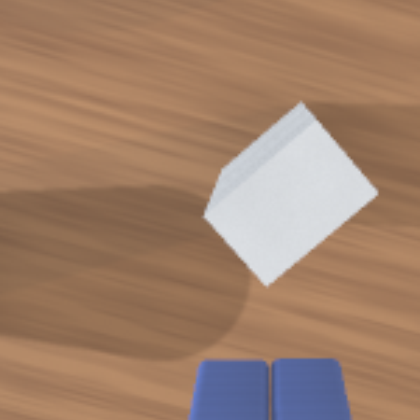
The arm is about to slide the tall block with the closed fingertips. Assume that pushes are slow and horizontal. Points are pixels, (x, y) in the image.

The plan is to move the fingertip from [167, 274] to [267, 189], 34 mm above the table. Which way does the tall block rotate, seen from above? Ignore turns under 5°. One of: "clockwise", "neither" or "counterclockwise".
neither
